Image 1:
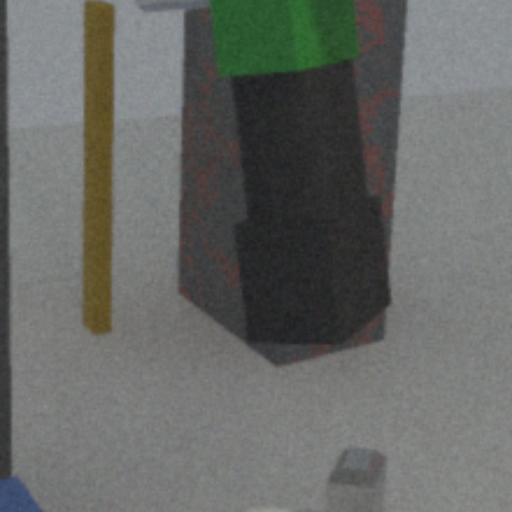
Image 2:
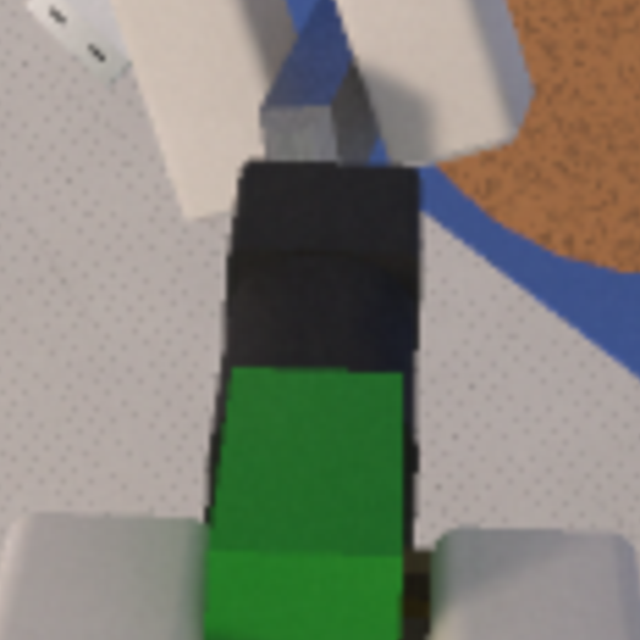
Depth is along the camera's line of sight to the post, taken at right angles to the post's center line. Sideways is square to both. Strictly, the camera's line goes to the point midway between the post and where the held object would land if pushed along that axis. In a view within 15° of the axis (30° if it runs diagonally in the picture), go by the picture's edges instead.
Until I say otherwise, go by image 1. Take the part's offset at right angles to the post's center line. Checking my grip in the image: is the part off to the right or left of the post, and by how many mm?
Left, 5.2 mm

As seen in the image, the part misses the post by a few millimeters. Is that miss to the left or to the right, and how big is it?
To the left, 5.2 mm

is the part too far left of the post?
yes

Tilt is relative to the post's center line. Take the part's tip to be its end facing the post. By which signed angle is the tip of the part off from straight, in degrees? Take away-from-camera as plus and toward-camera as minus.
-2°

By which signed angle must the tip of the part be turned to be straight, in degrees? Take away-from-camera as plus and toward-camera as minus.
+2°

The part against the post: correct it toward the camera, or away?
toward the camera

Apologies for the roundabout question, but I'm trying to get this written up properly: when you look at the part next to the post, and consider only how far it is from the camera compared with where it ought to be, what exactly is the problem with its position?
It's too far from the camera

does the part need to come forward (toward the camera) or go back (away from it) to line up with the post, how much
forward, 1.1 mm

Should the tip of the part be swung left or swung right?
It should be swung left.
